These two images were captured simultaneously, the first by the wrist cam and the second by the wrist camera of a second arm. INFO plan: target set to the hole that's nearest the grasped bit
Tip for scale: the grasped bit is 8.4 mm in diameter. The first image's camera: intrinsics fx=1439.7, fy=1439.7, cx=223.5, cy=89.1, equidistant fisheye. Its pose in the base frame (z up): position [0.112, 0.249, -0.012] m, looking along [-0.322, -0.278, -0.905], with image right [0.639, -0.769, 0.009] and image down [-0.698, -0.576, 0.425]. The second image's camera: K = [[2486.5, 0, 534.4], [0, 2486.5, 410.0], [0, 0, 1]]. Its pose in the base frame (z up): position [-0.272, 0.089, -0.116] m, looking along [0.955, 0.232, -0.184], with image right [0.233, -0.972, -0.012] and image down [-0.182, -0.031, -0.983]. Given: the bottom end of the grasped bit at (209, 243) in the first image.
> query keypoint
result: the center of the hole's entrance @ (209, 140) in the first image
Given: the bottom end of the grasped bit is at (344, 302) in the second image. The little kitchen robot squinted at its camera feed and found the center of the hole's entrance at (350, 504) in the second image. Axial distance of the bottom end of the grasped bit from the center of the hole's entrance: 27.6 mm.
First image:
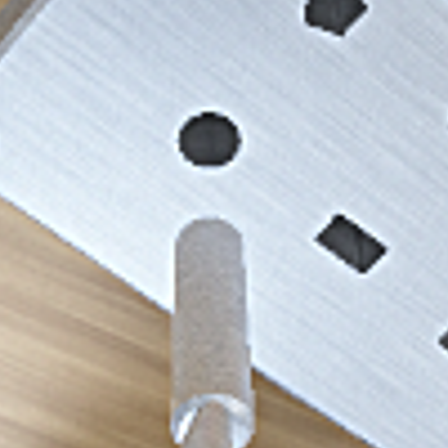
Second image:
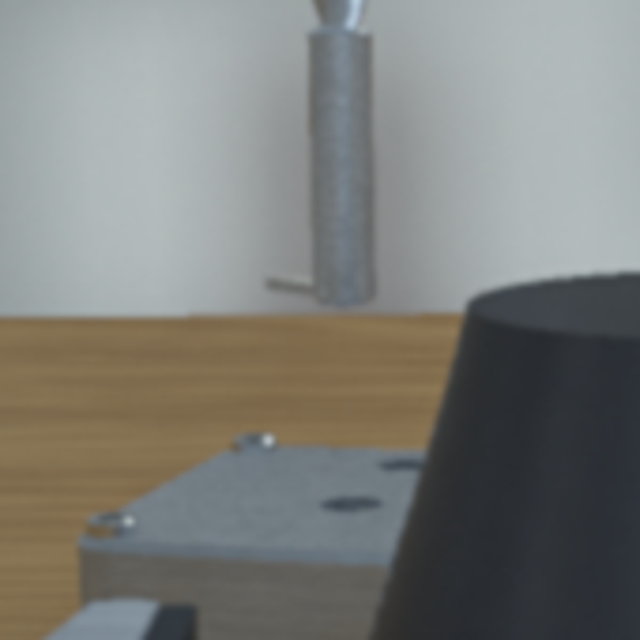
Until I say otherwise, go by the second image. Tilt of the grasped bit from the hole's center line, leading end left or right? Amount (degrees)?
left, 1°
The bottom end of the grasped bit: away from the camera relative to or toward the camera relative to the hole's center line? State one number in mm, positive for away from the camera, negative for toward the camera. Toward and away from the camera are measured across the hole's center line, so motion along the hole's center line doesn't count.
0.1
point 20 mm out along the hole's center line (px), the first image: (209, 213)
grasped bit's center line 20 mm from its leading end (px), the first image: (210, 338)
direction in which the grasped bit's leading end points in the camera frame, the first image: [-0.02, -0.43, 0.90]
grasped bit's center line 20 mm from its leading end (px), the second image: (341, 152)
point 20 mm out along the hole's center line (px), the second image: (346, 358)
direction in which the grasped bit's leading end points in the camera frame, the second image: [0.00, 0.98, 0.19]
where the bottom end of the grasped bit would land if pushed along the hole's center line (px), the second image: (349, 503)
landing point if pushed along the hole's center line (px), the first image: (209, 139)
